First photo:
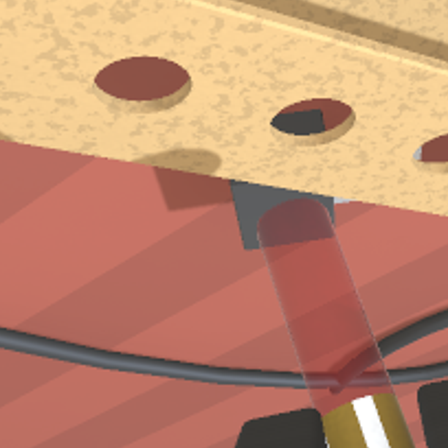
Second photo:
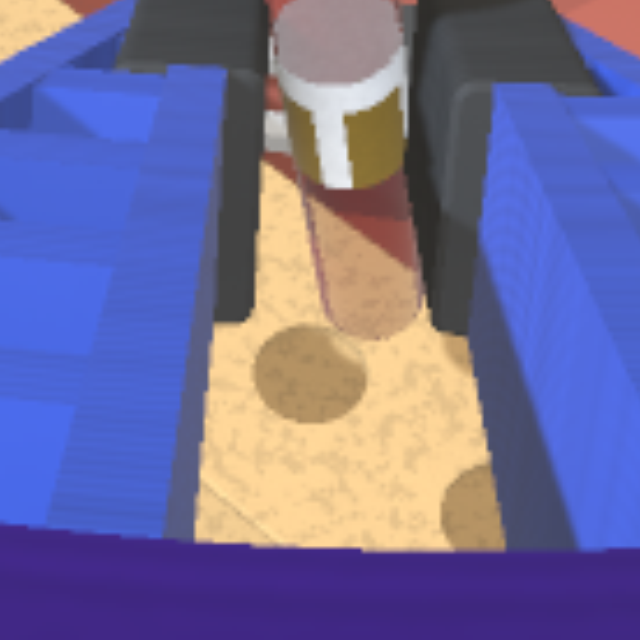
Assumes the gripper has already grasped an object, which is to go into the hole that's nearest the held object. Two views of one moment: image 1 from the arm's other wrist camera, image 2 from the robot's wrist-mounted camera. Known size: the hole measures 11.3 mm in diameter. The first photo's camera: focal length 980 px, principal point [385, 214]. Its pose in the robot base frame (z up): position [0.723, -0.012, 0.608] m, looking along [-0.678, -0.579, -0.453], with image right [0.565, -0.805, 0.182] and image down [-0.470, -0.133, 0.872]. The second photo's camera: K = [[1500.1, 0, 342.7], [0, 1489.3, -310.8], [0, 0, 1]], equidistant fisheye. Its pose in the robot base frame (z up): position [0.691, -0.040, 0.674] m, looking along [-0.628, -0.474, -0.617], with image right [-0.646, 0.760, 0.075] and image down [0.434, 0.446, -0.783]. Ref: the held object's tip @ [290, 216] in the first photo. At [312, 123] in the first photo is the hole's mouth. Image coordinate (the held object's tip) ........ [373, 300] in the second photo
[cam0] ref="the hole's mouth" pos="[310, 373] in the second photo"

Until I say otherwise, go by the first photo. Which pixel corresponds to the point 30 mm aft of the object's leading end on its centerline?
[366, 436]

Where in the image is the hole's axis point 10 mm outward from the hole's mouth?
[324, 189]

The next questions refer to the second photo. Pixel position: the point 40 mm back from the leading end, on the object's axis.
[337, 37]

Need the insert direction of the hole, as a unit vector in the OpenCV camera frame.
[-0.07, 0.78, 0.62]

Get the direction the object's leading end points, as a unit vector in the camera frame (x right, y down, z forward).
[0.08, 0.79, 0.61]

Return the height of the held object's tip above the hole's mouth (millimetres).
12 mm

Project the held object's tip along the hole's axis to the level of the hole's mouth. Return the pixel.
[362, 354]

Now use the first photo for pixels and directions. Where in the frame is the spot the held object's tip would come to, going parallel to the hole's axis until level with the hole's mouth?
[278, 140]

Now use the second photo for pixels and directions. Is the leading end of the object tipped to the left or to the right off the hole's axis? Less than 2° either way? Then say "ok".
Right

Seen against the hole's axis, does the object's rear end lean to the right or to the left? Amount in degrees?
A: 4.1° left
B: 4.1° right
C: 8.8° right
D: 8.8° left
D

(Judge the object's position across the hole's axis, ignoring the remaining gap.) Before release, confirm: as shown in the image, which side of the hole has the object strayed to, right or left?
Right

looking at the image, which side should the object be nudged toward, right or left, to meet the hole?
left

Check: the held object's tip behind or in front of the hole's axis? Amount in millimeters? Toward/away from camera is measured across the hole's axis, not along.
Behind, 3 mm

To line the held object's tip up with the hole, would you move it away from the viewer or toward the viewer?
Toward
